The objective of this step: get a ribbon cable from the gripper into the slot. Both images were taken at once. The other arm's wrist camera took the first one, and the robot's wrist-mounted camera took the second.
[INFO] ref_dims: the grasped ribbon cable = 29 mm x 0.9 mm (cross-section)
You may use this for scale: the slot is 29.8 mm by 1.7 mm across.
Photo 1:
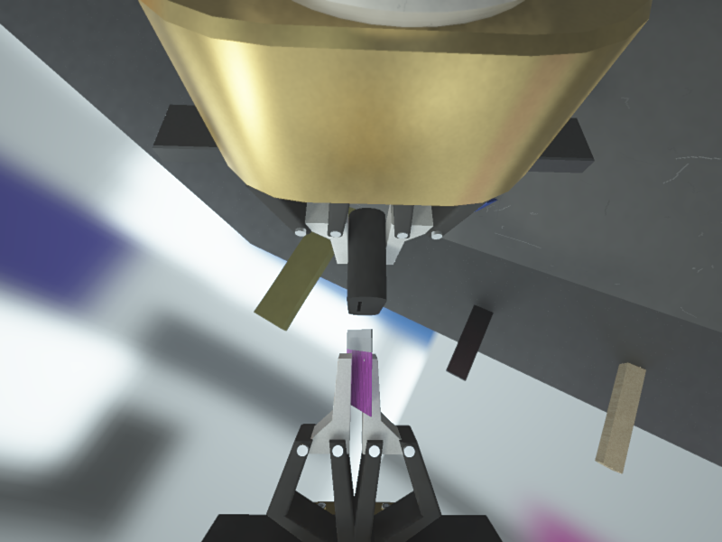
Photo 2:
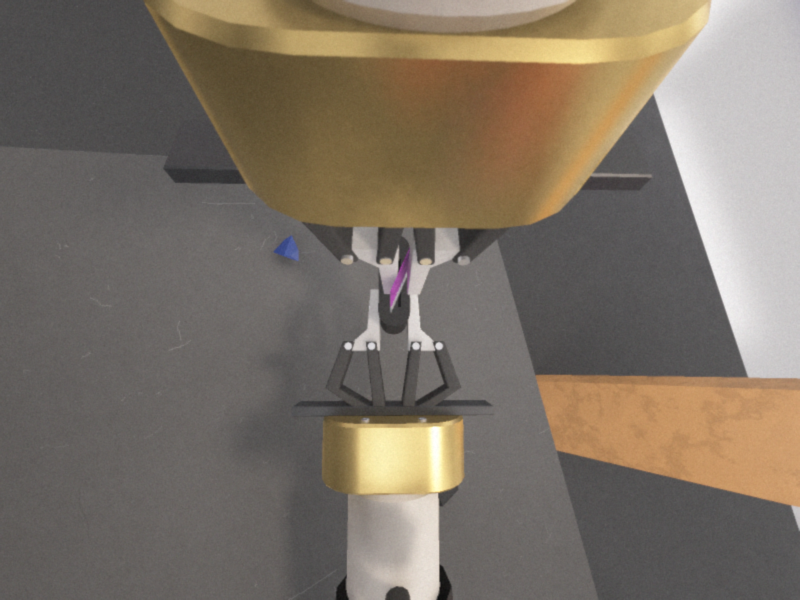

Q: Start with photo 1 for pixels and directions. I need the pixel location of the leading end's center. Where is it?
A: x=358, y=329
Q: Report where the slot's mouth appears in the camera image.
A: x=359, y=307
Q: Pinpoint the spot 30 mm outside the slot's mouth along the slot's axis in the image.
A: x=358, y=367
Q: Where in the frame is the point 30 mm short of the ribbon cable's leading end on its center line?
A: x=357, y=395
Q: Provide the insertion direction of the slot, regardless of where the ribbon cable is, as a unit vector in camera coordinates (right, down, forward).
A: [0.01, -0.96, 0.30]
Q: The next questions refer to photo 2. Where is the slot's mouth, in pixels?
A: x=399, y=282
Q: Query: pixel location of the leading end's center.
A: x=400, y=288
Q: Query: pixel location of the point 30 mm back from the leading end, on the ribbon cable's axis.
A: x=403, y=267
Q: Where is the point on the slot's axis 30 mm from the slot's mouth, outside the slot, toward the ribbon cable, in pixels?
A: x=400, y=266
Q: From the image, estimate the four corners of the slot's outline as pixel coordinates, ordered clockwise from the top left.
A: x=397, y=258, x=400, y=258, x=400, y=307, x=397, y=307
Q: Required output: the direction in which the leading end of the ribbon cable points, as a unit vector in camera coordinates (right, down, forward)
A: [-0.03, 0.29, 0.96]
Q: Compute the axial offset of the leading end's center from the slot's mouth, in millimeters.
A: 12.0 mm
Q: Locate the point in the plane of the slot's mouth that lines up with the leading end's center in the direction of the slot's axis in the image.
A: x=400, y=293
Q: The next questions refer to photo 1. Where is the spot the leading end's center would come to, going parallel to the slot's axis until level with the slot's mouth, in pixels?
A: x=358, y=304
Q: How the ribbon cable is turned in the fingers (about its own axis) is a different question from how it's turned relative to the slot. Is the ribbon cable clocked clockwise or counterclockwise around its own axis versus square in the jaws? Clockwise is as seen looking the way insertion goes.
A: Clockwise
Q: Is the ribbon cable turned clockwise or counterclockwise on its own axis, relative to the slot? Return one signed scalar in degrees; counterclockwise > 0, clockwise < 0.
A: -22.8
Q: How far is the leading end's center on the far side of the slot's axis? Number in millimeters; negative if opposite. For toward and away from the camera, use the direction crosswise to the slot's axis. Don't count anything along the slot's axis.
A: -6.9
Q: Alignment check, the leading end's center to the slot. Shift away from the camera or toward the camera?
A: Away
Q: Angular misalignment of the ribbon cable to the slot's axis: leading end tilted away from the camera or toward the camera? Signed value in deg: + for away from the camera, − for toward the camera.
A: -4.3
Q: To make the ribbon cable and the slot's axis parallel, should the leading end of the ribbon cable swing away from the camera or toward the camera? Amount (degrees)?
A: Away, 4.3°
